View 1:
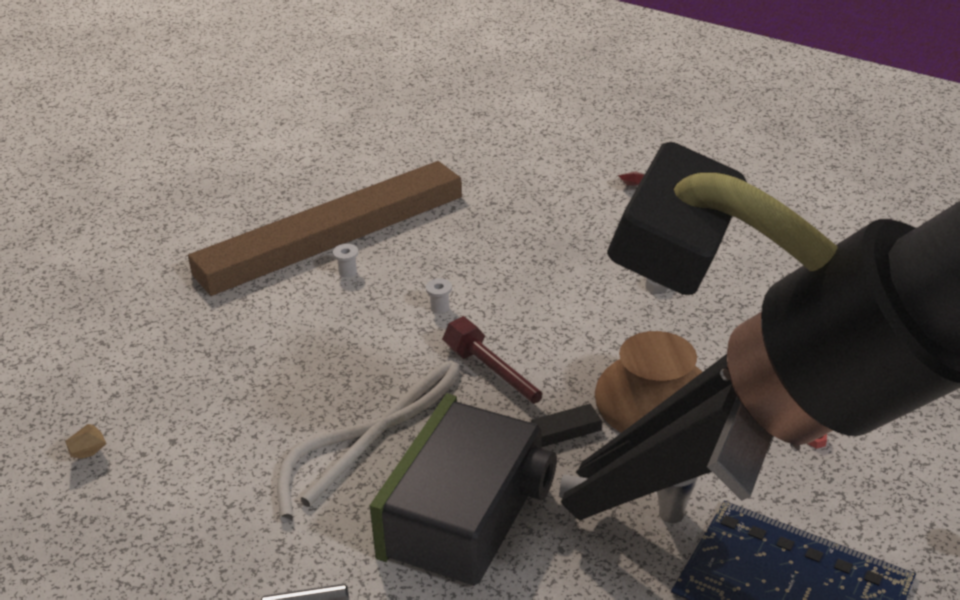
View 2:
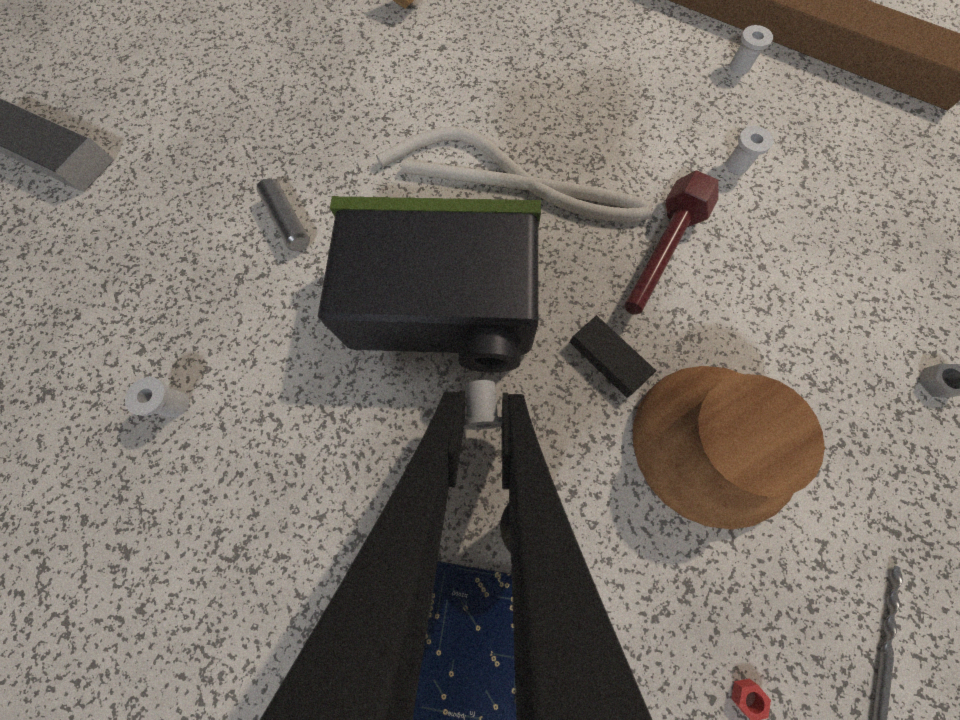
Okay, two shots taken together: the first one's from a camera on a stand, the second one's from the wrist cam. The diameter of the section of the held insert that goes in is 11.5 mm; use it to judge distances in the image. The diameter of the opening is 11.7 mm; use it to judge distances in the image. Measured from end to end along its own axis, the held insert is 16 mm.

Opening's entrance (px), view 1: [548, 476]
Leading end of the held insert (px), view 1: [562, 486]
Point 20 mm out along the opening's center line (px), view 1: [586, 487]
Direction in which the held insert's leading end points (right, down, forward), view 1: [-0.95, -0.14, 0.27]
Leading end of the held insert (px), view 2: [480, 384]
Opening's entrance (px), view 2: [489, 363]
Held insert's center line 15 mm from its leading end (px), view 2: [483, 422]
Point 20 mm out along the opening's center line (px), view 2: [487, 413]
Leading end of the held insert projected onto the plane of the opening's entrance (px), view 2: [481, 363]
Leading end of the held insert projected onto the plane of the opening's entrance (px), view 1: [545, 481]
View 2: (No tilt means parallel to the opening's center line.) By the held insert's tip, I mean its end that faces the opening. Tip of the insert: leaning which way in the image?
Left
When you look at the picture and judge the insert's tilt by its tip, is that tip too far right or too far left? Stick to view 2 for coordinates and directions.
The tip is too far left.
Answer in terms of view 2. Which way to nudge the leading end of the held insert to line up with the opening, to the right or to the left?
Right
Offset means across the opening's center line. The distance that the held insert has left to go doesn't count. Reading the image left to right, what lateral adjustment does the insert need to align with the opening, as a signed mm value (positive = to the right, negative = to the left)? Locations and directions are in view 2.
+3.2 mm
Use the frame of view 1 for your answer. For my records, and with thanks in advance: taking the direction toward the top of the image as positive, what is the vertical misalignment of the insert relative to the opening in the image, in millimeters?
-2.6 mm
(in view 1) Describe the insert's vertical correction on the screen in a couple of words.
Move it up
